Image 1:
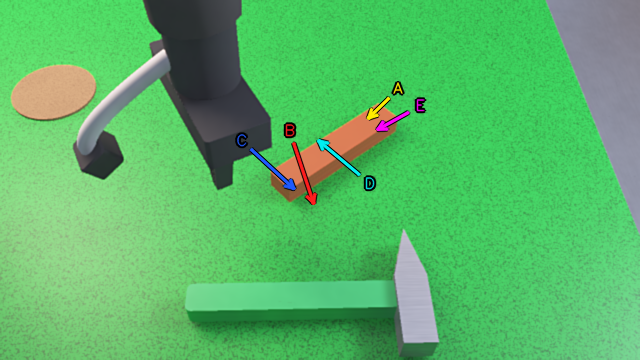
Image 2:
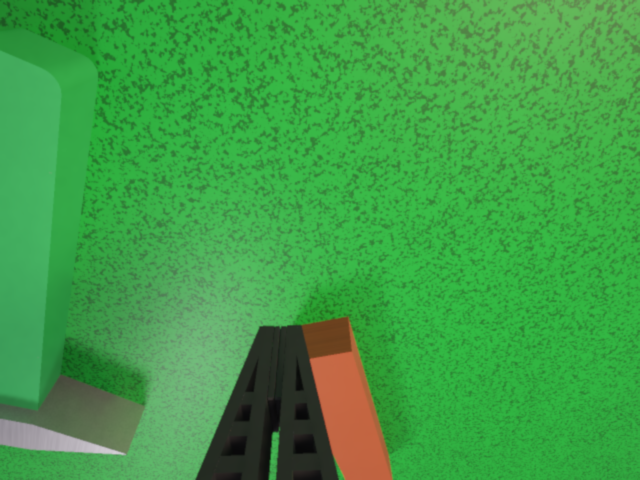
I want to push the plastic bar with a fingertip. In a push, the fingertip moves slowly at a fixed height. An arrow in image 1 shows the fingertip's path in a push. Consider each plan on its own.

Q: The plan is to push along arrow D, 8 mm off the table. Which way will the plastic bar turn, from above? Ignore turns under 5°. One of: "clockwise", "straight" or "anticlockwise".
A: clockwise

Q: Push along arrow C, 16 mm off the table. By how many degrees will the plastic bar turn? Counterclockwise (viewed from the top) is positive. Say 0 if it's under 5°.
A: 20

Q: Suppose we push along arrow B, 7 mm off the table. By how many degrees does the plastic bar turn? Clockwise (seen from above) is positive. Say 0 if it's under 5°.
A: -32
